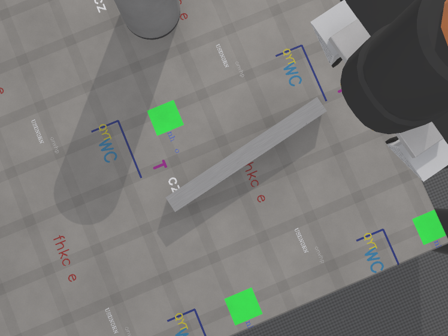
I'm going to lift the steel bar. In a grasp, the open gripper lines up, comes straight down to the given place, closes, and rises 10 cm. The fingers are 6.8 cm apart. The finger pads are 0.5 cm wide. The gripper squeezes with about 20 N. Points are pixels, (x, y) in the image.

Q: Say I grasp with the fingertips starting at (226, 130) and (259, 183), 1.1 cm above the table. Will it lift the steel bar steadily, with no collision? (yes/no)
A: yes
